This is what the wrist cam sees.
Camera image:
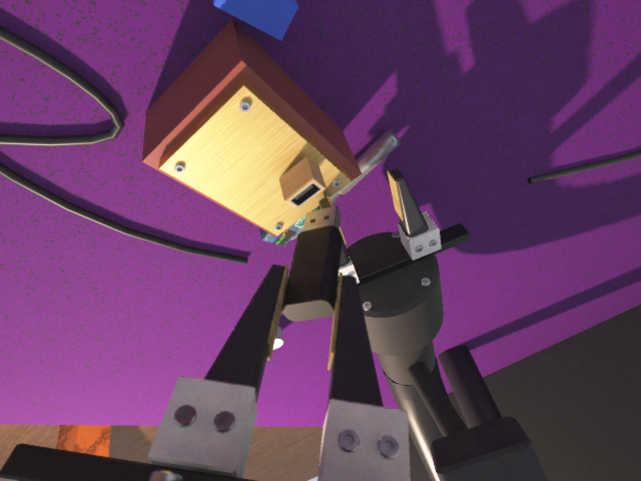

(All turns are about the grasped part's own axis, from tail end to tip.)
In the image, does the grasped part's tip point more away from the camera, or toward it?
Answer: Away
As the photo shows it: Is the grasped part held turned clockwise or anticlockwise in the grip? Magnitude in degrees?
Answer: Anticlockwise, 28°
